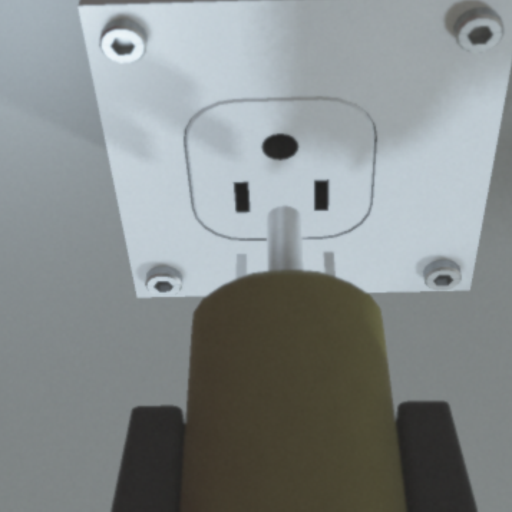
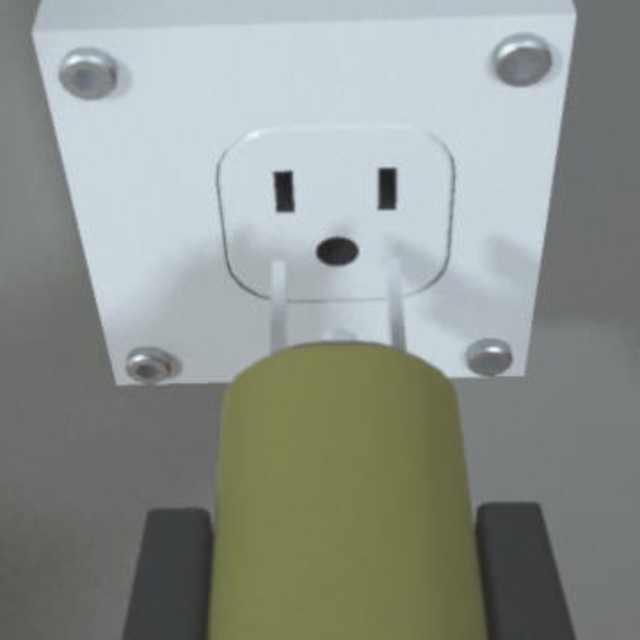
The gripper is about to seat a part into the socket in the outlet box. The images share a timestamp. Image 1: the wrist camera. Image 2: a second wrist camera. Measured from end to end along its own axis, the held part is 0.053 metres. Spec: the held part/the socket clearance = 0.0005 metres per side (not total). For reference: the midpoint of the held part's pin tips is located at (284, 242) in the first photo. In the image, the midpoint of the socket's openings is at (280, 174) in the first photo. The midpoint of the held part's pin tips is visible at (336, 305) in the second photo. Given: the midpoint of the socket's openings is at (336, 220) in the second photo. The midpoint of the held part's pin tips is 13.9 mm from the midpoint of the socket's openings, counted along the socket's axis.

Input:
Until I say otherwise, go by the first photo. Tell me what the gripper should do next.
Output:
It's lined up and straight, so push it straight in.
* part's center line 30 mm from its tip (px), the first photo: (290, 435)
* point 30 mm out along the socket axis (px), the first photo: (285, 337)
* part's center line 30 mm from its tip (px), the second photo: (343, 545)
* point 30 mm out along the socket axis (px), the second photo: (343, 422)
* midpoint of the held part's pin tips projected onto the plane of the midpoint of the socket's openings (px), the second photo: (334, 220)
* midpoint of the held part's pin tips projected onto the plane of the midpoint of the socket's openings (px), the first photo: (282, 173)
